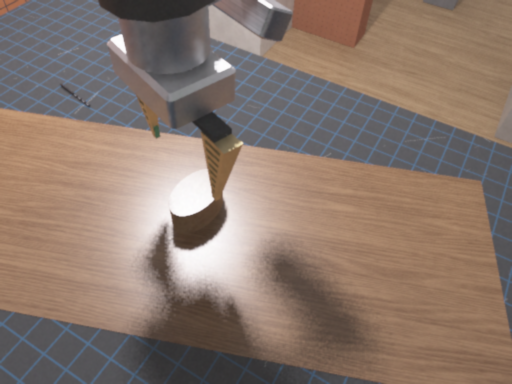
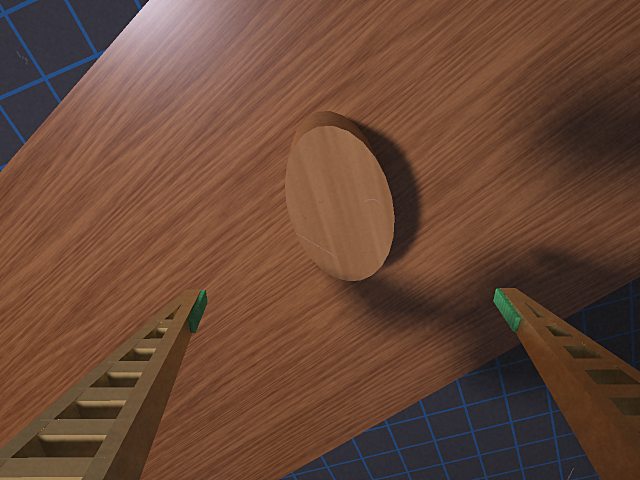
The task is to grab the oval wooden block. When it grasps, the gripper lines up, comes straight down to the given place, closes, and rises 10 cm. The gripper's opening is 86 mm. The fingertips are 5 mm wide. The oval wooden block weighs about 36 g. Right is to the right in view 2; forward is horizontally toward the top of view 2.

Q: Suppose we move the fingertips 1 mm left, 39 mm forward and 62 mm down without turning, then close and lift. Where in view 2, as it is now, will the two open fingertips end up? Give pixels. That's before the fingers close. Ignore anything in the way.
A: (230, 120) and (451, 120)

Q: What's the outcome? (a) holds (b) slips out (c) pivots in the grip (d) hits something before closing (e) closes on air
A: b

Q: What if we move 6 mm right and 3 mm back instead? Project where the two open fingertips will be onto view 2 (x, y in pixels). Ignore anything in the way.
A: (228, 304) and (512, 303)

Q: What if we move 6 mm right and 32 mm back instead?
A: (237, 375) and (494, 373)

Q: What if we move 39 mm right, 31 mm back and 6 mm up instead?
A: (337, 387) and (605, 385)

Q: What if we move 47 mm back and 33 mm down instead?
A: (239, 345) and (443, 344)

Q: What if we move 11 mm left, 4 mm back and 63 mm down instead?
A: (217, 222) and (413, 221)

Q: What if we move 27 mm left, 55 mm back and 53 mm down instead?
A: (190, 328) and (372, 327)
